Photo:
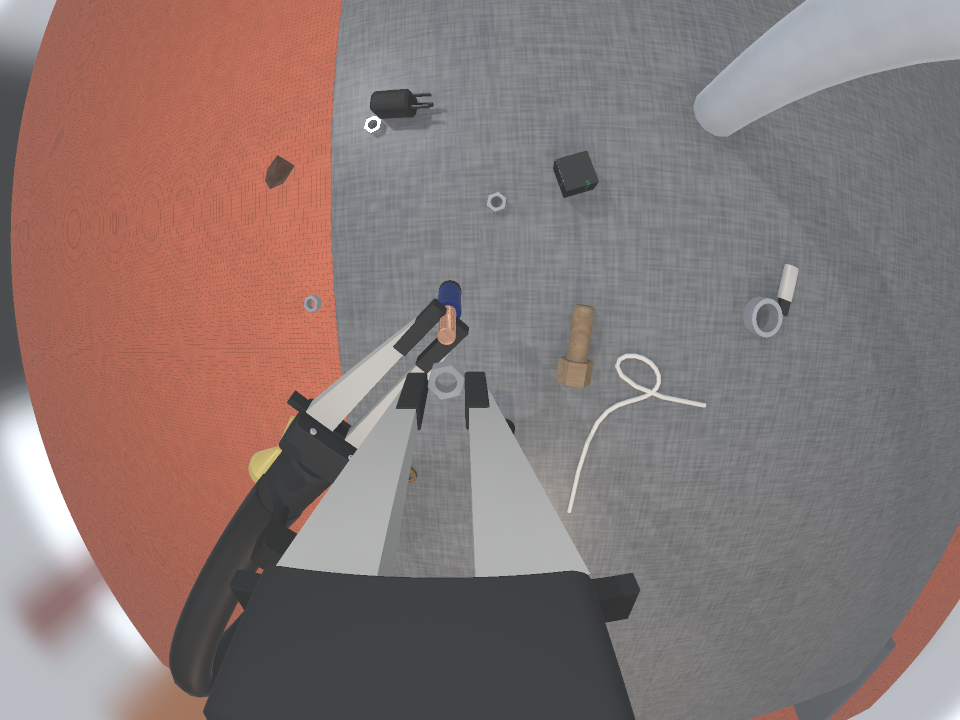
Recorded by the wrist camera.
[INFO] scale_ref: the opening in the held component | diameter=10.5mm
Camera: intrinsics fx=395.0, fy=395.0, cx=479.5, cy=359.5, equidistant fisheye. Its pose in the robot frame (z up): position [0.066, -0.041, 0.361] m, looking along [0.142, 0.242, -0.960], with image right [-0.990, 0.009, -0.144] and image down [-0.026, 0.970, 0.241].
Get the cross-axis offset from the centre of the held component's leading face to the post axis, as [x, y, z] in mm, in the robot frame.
[-0.5, -13.1, 2.8]
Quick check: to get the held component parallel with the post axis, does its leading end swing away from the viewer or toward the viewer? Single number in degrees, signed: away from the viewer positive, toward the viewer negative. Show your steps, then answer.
Leading end at [446, 376]
10 mm back along its center line: [445, 383]
If it were straight, that would be at [446, 386]
The difference has a component of 2.1 px toward the viewer
At about 1.83 px/mm, that's 2.1 / 1.83 = 1.1 mm
Its tail end leans asin(1.1 / 10) = 6° that way, so its leading end points away from the viewer
Answer: -6
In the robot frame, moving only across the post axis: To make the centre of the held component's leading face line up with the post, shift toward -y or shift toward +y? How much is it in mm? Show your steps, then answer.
Move to the right ≈ -1.3 mm, along [-0.97, 0.09, -0.21]
Move away from the viewer ≈ -13.3 mm, along [0.13, 0.97, -0.19]
y: -1.3 × 0.09 + -13.3 × 0.97 = -13.0 mm
Answer: 13.0 mm -y
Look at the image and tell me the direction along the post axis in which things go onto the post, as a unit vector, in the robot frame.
[0.19, -0.21, -0.96]
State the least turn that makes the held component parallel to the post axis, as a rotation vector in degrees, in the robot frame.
[-6, 0, -1]
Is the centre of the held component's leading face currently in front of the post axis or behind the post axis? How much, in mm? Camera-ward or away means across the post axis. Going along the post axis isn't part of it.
13.3 mm behind
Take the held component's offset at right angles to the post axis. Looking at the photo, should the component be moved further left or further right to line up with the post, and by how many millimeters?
Further left, 1.3 mm
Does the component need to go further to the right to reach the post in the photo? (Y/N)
N
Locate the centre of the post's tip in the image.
[446, 336]
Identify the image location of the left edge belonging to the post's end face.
[437, 336]
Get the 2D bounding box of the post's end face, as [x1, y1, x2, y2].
[437, 328, 455, 345]
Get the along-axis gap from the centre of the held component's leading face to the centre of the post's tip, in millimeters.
18.4
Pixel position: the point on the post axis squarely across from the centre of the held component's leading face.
[445, 351]
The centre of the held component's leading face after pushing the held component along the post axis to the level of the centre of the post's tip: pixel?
[447, 359]
